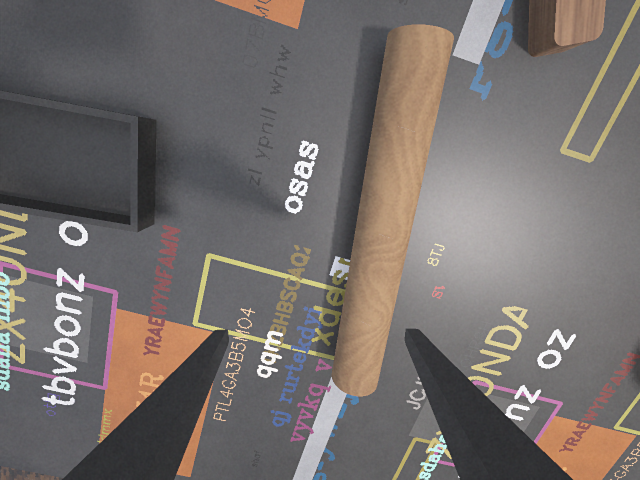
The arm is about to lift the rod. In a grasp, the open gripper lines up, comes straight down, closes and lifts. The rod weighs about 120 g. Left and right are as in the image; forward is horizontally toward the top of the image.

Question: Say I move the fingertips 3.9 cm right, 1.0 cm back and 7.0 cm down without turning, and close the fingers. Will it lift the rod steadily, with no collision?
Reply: No.

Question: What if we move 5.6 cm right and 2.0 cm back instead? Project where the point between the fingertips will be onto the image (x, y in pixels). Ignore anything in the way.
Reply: (456, 377)

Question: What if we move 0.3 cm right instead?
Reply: (324, 334)

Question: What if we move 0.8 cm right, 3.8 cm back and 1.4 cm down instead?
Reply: (335, 387)

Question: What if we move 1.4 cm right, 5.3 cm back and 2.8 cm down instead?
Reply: (343, 390)

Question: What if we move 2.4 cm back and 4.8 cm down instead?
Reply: (317, 320)

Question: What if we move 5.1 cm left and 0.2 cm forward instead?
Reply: (181, 331)

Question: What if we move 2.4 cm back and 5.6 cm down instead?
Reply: (317, 312)

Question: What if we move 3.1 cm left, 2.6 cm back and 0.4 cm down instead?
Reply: (243, 383)
